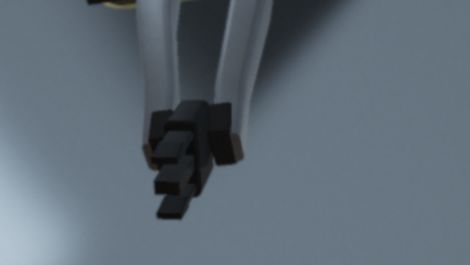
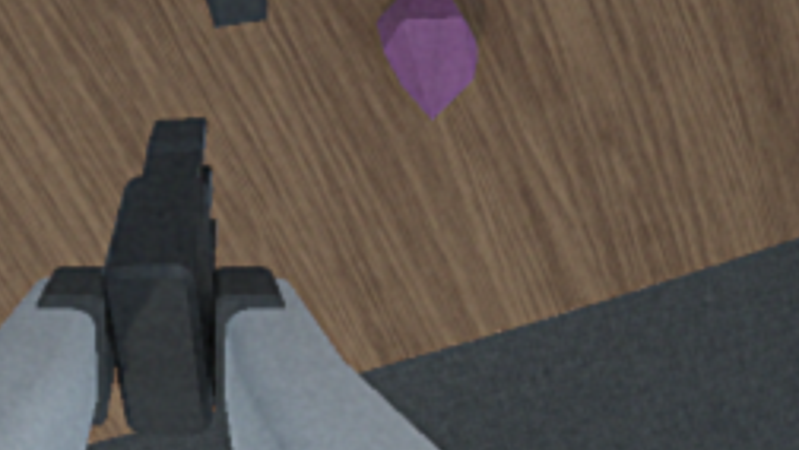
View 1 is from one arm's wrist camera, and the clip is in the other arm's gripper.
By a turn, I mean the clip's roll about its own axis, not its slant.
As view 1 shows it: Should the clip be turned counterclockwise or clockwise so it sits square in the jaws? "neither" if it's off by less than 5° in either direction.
counterclockwise
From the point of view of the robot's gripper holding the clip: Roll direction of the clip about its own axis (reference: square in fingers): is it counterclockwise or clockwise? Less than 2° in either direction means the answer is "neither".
counterclockwise
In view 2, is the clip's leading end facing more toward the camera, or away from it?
away
